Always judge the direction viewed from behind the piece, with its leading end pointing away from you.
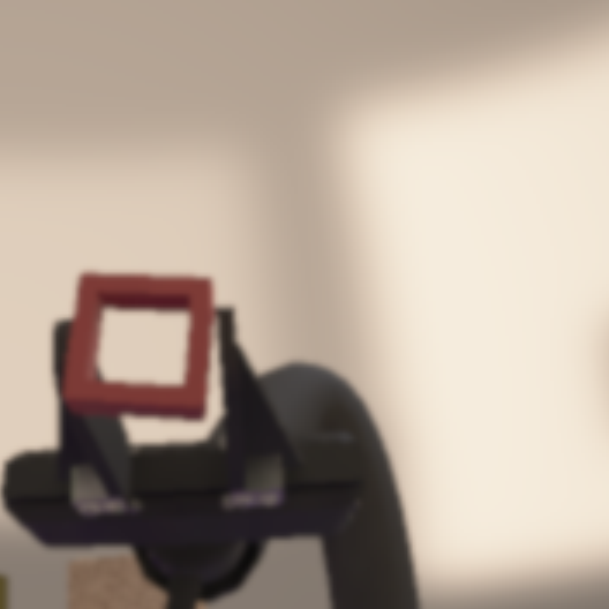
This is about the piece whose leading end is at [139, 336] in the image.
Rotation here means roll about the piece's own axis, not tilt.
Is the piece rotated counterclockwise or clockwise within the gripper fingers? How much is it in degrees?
8° counterclockwise
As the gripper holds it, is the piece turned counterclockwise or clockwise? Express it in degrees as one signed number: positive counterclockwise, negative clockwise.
8
